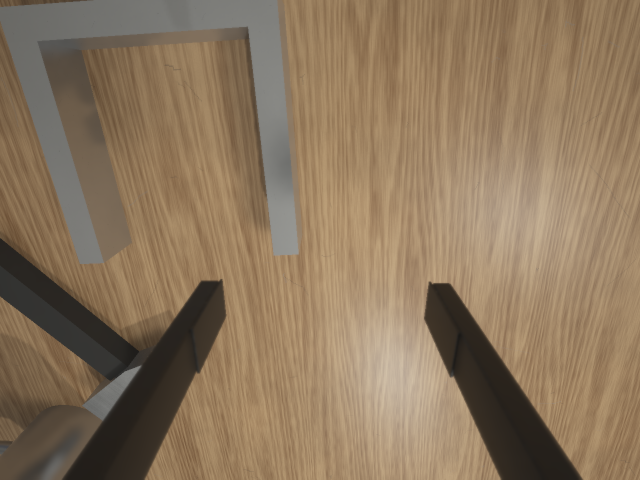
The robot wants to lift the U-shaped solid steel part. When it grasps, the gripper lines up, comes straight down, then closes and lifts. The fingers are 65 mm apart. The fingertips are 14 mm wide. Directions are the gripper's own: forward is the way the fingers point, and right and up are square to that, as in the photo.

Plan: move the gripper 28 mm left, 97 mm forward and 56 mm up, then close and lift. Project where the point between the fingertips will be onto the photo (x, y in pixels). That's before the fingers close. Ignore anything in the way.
(273, 107)

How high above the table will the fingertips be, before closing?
25 mm

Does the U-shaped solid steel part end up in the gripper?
No

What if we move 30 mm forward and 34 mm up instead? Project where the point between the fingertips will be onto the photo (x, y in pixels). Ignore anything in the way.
(326, 174)

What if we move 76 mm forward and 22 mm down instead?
(325, 262)

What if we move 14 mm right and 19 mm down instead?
(366, 348)

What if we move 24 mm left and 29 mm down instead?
(255, 369)

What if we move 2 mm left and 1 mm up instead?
(317, 296)

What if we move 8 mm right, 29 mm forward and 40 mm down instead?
(343, 345)

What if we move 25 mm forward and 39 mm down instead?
(324, 348)
